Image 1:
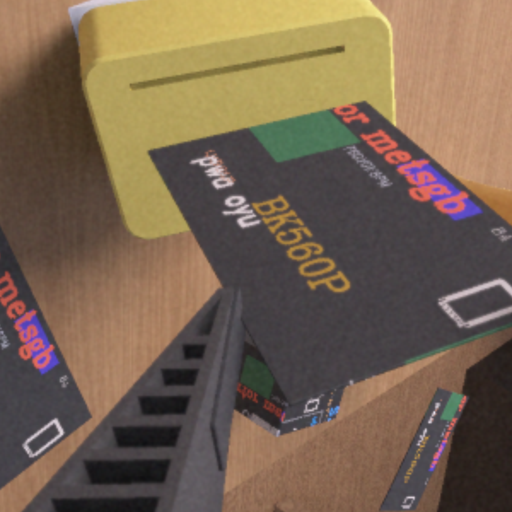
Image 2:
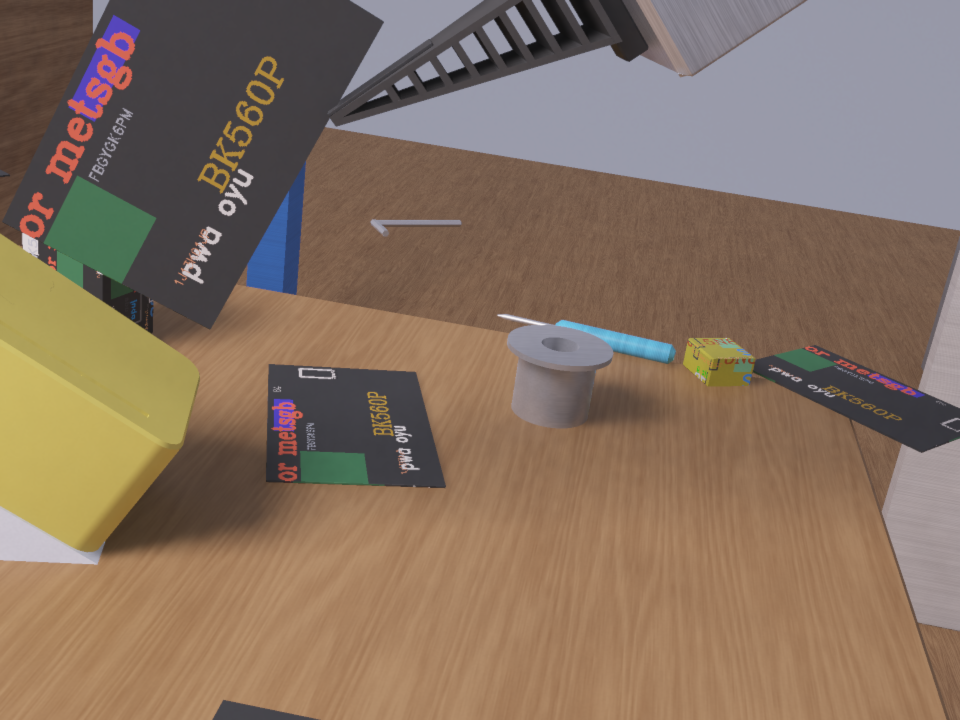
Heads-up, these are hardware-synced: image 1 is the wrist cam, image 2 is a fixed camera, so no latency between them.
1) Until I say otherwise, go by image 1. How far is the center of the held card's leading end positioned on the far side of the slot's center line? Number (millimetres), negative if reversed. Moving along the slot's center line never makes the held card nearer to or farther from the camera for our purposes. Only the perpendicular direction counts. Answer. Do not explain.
5.2
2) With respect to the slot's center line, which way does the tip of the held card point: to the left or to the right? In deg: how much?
Left, 8°
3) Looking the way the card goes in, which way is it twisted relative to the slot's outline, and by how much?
Clockwise, 3°
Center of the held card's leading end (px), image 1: (261, 125)
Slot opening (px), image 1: (240, 67)
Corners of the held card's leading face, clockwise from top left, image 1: (153, 148), (359, 101), (360, 104), (153, 152)
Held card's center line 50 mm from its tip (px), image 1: (352, 231)
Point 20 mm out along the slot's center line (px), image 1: (256, 99)
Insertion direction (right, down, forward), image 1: [-0.30, -0.57, 0.76]
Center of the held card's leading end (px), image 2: (108, 277)
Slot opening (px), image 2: (51, 354)
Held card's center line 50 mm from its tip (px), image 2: (203, 97)
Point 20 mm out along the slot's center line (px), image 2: (98, 292)
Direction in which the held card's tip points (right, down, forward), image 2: [-0.52, 0.80, 0.29]
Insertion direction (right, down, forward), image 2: [-0.64, 0.73, 0.24]
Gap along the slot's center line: 22.7 mm
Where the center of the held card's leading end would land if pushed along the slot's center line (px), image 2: (56, 345)
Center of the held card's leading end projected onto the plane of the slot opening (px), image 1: (243, 87)
